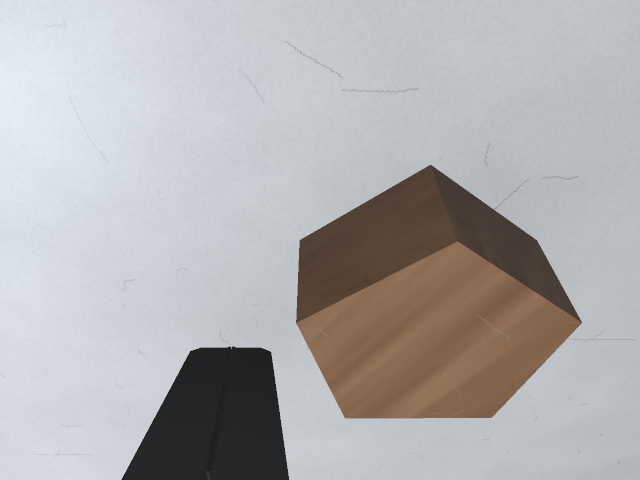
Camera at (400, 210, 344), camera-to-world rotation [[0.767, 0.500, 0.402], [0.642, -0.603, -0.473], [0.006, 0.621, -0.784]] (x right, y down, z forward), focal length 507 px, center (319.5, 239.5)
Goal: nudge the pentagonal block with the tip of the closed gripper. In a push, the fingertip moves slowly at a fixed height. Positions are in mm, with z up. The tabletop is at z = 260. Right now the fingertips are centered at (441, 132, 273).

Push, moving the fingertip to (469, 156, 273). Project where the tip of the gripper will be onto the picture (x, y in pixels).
(400, 349)

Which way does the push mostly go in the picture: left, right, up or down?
right

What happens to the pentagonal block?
It slides, and turns counterclockwise by about 35° (seen from above).
